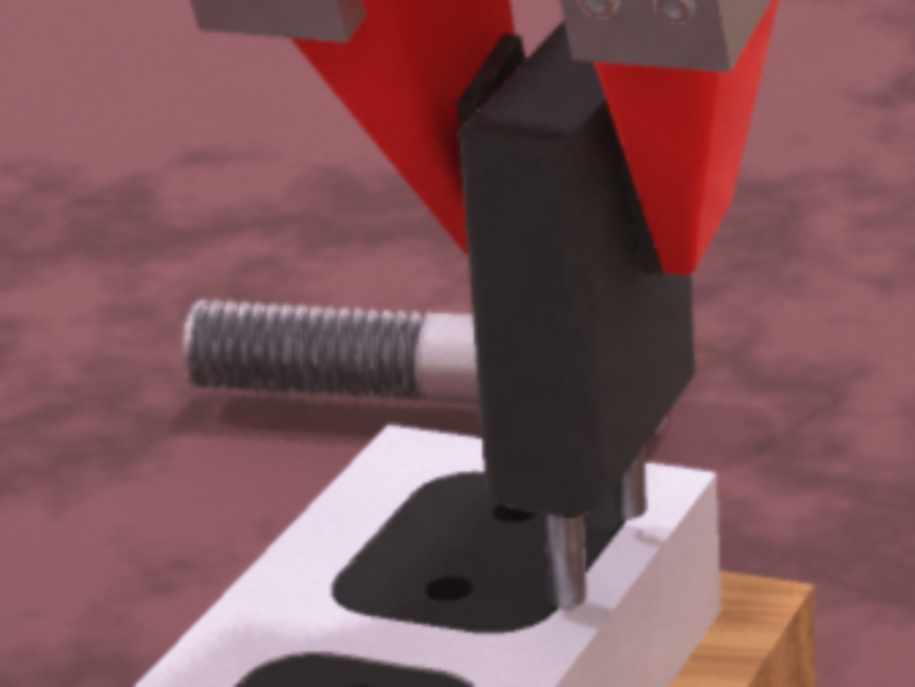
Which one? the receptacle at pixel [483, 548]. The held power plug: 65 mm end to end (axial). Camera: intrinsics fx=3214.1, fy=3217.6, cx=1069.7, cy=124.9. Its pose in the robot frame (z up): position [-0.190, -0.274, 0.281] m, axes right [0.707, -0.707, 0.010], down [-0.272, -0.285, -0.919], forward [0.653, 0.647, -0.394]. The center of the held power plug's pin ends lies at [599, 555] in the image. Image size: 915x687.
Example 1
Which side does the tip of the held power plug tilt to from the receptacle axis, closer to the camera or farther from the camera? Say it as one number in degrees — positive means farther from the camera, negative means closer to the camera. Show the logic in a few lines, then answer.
Tip at [599, 555]
50 mm back along its center line: [580, 188]
If it were straight, that would be at [579, 173]
The difference has a component of 13.8 px closer to the camera
At about 3.61 px/mm, that's 13.8 / 3.61 = 3.8 mm
Its top leans asin(3.8 / 50) = 4° that way, so its tip points farther from the camera
Final answer: 4
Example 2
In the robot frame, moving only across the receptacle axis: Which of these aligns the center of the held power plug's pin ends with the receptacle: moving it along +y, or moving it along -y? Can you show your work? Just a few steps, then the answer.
Move right ≈ -13.8 mm, along [0.82, -0.57, 0.00]
Move farther from the camera ≈ 6.9 mm, along [0.57, 0.82, 0.00]
y: -13.8 × -0.57 + 6.9 × 0.82 = 13.5 mm
Final answer: +y
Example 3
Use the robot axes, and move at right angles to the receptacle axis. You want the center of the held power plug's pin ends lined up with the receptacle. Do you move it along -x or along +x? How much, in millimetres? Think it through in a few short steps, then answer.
Move right ≈ -13.8 mm, along [0.82, -0.57, 0.00]
Move farther from the camera ≈ 6.9 mm, along [0.57, 0.82, 0.00]
x: -13.8 × 0.82 + 6.9 × 0.57 = -7.4 mm
Final answer: -x, 7.4 mm
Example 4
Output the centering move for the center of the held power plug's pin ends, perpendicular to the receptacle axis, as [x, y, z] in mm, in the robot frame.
[-7.4, 13.5, 0.0]
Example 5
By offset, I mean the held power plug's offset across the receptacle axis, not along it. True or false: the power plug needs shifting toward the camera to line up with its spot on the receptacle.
False
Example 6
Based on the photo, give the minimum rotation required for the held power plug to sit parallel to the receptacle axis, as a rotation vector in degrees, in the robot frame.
[-4, 2, 0]
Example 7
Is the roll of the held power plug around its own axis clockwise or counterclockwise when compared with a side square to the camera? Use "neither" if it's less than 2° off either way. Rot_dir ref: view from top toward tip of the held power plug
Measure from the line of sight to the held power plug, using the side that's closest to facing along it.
Clockwise
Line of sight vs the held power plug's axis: 55°
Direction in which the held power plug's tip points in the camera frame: [-0.02, 0.89, 0.46]
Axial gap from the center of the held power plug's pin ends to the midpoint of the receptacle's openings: 1.7 mm
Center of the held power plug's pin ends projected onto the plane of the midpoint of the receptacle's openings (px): [600, 568]
